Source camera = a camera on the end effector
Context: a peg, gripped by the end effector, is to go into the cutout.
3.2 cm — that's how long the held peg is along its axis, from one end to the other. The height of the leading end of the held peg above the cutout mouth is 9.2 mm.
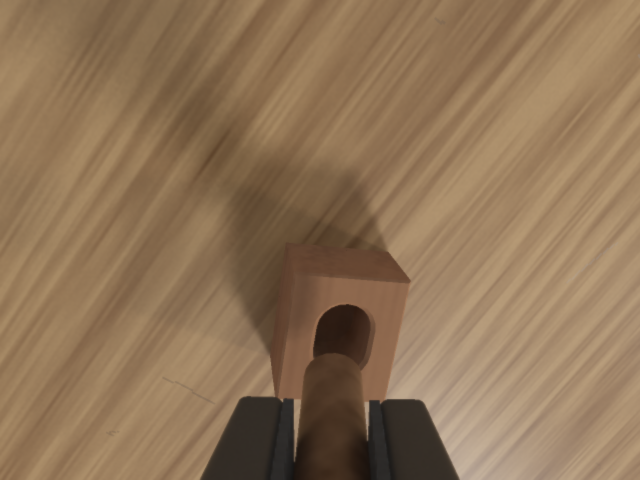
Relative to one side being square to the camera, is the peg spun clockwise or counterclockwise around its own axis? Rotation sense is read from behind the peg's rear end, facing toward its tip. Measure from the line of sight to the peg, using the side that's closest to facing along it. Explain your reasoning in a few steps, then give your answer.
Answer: Across its tip, its midline runs from (305, 386) to (357, 391)
Square to the camera, that would run from (305, 388) to (357, 389)
So it's rolled about 5° clockwise
=> Clockwise
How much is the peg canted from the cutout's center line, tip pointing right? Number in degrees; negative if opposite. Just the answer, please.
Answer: 9
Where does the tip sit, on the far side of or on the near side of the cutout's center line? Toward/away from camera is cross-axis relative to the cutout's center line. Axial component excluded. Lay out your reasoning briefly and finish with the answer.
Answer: Tip at (331, 389), cutout at (342, 342)
Gap along the axis ≈ 9.2 mm
Pushed straight in, it lands at (322, 358)
Its miss has a component of 9.3 px to the far side
Scale that way ≈ 4.79 px/mm
Offset = 9.3 / 4.79 = 1.9 mm
=> Far side
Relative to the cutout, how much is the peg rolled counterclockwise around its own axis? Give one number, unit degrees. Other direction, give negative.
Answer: 3
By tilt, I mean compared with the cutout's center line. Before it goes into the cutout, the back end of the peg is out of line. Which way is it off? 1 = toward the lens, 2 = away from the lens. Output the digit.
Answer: 1
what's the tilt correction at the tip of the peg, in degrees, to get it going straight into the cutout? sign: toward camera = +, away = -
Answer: +5°
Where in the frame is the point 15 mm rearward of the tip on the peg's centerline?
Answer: (330, 451)
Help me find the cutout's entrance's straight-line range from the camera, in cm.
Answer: 9.7 cm
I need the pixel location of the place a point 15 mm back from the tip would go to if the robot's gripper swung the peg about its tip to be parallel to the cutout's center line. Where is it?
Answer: (350, 454)
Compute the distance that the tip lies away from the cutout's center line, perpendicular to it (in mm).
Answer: 4.7
